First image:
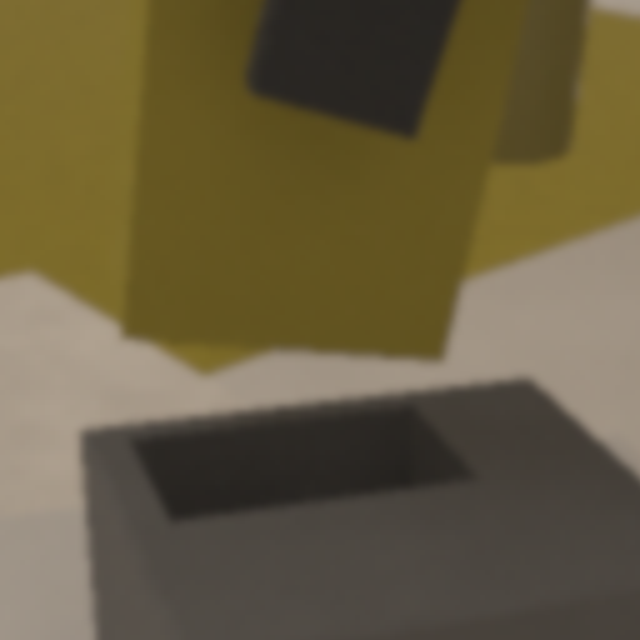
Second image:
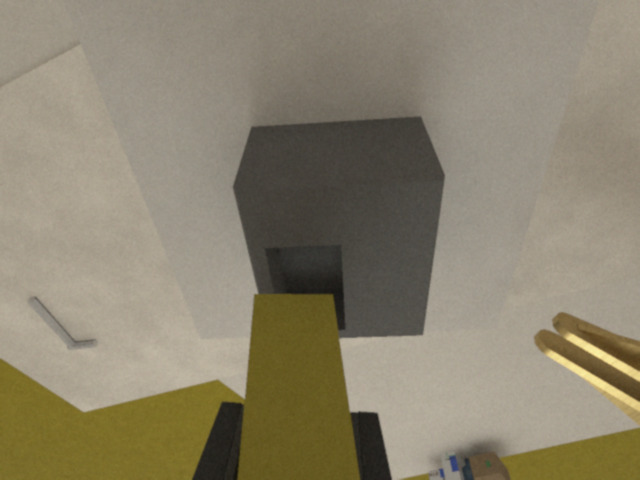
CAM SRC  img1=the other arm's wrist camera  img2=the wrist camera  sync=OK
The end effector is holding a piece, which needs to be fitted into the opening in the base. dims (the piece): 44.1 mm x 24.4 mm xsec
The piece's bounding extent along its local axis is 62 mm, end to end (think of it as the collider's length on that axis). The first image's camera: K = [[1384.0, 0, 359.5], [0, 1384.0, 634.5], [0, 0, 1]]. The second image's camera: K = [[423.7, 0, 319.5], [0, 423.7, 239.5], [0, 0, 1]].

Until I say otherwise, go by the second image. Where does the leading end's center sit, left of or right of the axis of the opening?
Left

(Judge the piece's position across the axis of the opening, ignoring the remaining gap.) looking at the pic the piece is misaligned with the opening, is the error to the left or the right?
to the left

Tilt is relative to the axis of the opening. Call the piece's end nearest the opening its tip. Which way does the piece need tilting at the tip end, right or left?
Right

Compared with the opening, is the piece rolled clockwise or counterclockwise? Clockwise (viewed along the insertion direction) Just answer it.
Clockwise

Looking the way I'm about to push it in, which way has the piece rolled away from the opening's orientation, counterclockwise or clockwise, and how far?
Clockwise, 8.2°.

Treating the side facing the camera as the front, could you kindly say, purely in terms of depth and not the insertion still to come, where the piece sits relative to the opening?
Behind it

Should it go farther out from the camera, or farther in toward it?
Farther in toward the camera, 3.5 mm.

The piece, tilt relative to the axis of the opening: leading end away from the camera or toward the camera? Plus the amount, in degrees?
6.9° away

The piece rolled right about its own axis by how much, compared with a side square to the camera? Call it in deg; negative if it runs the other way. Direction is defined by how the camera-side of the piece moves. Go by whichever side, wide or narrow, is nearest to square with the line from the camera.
+2.7
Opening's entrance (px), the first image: [301, 458]
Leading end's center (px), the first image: [274, 312]
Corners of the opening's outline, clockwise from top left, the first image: [128, 438], [413, 404], [480, 479], [170, 522]
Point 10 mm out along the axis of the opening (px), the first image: [303, 395]
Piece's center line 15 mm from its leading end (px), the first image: [289, 208]
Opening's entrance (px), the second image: [308, 292]
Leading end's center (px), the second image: [291, 343]
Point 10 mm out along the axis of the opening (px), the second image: [307, 313]
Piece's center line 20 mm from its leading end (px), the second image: [292, 393]
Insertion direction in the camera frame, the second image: [0.01, -0.64, 0.77]
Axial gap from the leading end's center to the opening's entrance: 2.07 cm
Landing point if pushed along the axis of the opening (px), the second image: [294, 298]
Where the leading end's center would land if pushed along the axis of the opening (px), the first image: [273, 444]
